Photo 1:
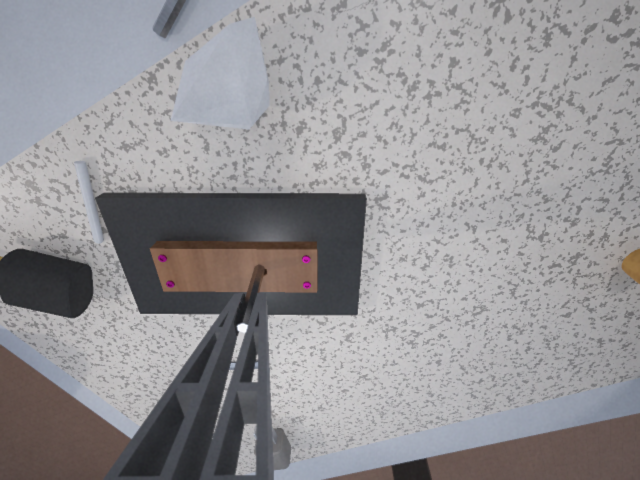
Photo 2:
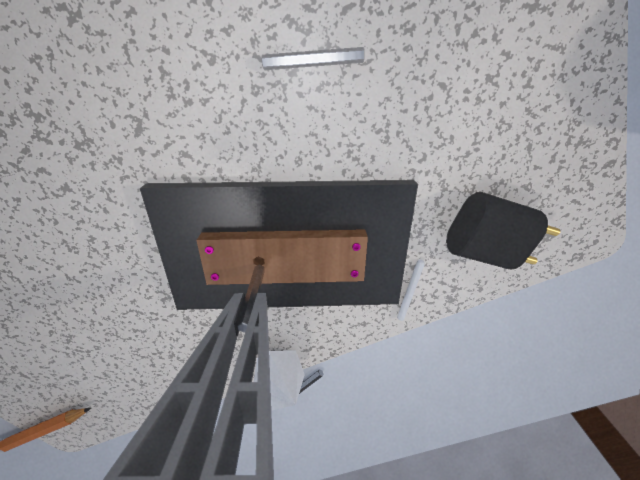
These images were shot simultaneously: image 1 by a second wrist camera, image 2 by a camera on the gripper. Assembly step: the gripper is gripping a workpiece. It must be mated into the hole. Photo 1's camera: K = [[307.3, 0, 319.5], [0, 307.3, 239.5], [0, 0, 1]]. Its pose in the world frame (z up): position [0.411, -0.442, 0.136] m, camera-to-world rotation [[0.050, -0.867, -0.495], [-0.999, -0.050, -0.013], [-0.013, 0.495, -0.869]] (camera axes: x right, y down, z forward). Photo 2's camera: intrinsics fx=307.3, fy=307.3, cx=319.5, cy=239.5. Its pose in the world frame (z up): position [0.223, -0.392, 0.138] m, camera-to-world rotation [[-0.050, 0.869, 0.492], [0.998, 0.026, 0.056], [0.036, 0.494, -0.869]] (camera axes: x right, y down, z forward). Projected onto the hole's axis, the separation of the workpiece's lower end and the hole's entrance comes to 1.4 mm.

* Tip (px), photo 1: [259, 268]
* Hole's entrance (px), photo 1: [261, 271]
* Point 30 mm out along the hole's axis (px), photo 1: [249, 311]
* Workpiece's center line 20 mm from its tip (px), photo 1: [253, 293]
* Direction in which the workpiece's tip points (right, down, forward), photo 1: [-0.01, -0.49, 0.87]
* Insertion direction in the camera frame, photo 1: [0.01, -0.50, 0.87]
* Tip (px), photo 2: [259, 268]
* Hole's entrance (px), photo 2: [258, 261]
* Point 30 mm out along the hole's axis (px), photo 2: [249, 300]
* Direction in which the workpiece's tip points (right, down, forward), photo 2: [-0.01, -0.49, 0.87]
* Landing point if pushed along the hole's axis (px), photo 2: [260, 267]
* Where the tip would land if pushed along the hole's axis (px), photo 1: [260, 266]

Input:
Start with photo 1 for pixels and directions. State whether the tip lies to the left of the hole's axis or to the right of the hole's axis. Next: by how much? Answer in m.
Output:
Left, 0.001 m

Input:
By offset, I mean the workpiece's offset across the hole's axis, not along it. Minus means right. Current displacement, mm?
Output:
1 mm

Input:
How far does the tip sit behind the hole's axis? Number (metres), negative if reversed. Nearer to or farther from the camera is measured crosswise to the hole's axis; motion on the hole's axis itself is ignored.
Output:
-0.003

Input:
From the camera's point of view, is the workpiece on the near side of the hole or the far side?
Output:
The near side.

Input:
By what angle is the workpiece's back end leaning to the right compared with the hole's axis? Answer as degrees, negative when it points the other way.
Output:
1

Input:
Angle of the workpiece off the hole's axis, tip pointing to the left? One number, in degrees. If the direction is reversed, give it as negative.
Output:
1
